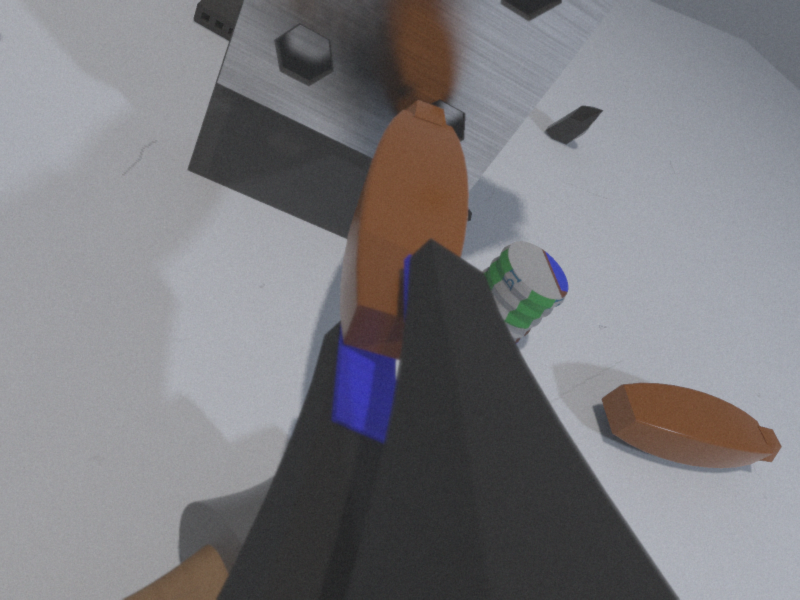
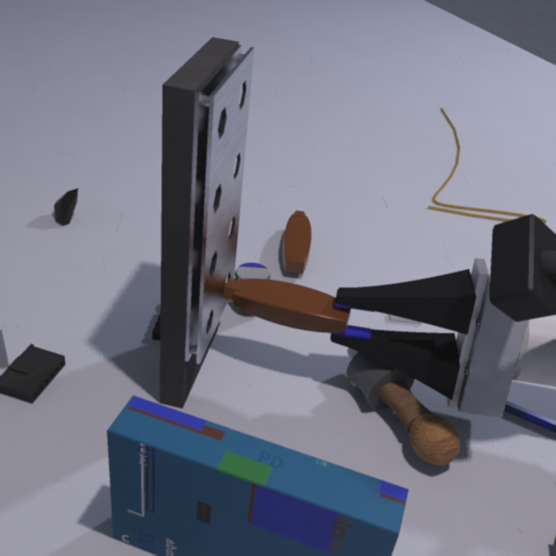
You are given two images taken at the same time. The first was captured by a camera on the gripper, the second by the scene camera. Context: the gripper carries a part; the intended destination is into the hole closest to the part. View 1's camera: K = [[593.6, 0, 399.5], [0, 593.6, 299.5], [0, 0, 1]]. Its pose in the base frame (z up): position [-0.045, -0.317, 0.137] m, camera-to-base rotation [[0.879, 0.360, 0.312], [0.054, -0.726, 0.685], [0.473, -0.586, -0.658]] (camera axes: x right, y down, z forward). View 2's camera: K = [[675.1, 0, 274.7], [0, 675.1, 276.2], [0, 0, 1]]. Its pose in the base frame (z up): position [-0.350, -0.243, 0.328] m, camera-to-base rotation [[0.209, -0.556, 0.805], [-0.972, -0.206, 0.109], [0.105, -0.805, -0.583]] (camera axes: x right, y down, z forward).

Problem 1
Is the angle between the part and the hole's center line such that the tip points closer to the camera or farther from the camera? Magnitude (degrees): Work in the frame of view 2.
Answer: 3.9° farther
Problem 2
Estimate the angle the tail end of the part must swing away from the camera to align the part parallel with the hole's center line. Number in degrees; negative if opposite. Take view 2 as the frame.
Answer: 3.9
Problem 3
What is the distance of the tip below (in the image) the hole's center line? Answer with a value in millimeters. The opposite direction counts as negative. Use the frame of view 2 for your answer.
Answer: 4
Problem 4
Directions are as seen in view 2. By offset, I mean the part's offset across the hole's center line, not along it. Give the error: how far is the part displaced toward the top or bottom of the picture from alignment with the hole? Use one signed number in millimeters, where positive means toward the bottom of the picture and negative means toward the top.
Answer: +4 mm
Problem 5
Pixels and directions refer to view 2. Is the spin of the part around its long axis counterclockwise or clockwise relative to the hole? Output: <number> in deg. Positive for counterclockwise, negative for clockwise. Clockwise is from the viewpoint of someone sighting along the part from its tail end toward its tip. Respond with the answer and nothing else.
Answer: 10.7
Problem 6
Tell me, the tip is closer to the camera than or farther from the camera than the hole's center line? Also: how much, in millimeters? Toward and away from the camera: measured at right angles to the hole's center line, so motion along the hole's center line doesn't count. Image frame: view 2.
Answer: 3 mm closer
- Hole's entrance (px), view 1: (439, 126)
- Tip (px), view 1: (423, 124)
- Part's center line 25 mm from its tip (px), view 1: (415, 170)
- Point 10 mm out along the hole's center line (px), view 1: (438, 146)
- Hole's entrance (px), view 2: (227, 283)
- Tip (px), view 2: (226, 289)
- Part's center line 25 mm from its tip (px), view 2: (262, 298)
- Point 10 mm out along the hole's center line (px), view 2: (242, 286)
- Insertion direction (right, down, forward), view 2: [-0.97, -0.21, 0.11]
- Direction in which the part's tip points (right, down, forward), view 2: [-0.96, -0.23, 0.18]
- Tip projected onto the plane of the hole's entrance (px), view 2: (225, 289)
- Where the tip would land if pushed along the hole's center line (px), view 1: (423, 122)
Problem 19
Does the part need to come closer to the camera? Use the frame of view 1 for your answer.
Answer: No.
